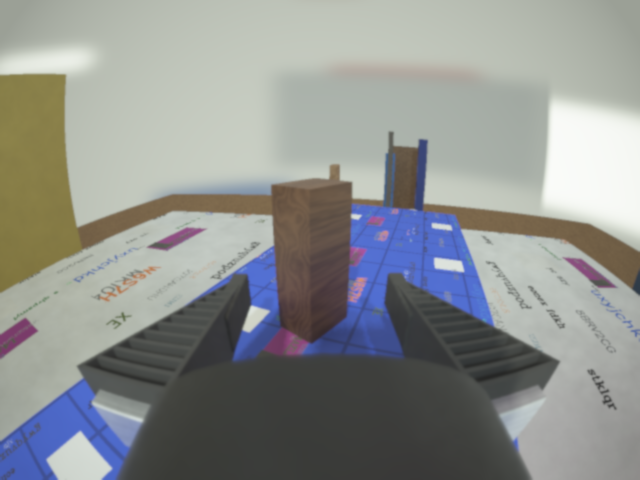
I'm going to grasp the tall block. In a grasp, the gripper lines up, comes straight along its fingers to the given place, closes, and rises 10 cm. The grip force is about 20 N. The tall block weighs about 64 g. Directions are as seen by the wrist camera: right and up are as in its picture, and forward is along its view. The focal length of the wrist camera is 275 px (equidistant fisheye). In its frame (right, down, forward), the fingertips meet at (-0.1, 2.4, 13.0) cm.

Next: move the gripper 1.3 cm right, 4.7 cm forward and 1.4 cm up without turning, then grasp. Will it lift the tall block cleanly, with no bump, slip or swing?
No.

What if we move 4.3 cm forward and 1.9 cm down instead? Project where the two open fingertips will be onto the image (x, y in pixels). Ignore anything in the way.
(267, 306) and (369, 305)

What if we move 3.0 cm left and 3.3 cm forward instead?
(217, 278) and (323, 279)

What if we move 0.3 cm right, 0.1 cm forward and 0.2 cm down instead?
(256, 293) and (391, 291)

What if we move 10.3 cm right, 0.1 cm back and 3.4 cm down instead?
(448, 348) and (533, 332)

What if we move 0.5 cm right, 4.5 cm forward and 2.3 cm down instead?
(275, 311) and (376, 310)

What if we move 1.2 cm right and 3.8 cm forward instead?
(284, 279) and (389, 277)

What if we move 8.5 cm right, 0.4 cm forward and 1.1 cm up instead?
(420, 265) and (516, 261)

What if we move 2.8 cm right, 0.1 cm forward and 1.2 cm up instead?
(306, 264) and (437, 262)
